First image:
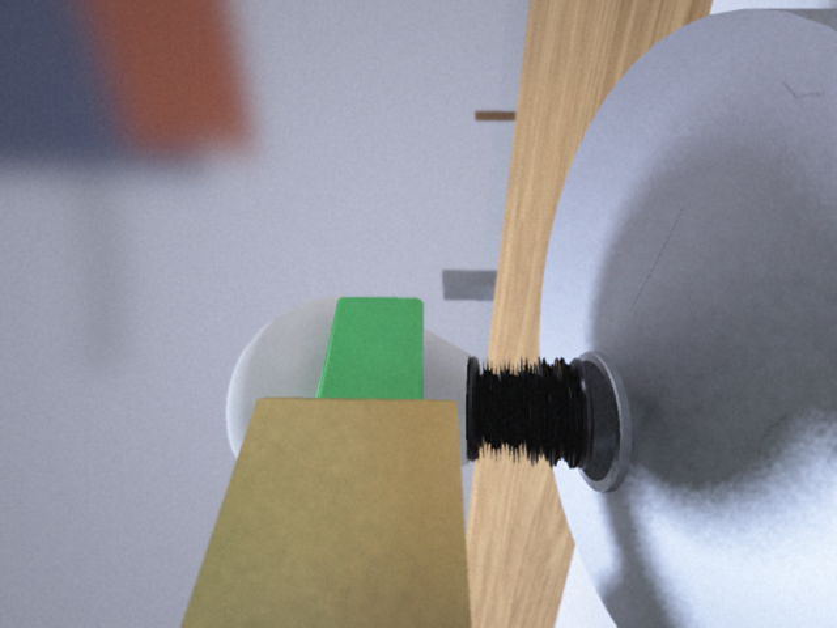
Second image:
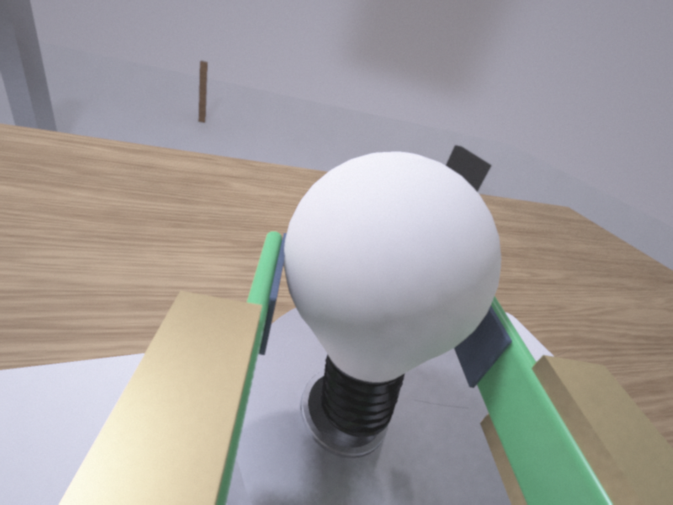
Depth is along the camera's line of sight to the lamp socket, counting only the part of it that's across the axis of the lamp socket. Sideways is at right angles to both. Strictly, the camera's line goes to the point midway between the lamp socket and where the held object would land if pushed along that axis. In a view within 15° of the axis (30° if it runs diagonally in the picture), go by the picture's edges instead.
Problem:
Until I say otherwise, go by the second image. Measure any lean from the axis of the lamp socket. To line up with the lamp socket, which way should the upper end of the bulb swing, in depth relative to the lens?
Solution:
Toward the lens
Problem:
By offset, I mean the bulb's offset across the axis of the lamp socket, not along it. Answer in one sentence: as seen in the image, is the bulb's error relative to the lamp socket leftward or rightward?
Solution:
Its error is rightward.
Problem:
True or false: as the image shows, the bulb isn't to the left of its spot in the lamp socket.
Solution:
True
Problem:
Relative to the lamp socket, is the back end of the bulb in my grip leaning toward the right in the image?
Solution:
No
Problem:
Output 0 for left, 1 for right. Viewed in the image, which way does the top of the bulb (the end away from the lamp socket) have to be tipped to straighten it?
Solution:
1
